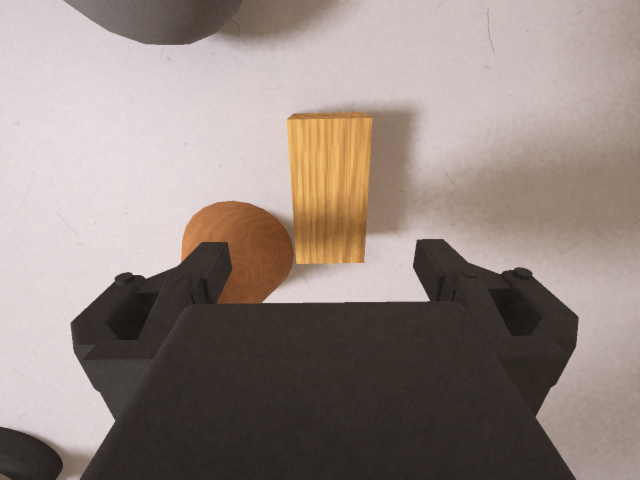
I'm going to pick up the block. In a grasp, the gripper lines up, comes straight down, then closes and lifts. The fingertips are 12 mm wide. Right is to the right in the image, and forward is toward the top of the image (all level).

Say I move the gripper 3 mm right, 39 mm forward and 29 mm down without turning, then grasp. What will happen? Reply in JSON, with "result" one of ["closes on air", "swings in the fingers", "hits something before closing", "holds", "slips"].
{"result": "holds"}

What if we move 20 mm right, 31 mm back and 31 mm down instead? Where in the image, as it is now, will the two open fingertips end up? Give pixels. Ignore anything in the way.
(292, 276) and (427, 275)
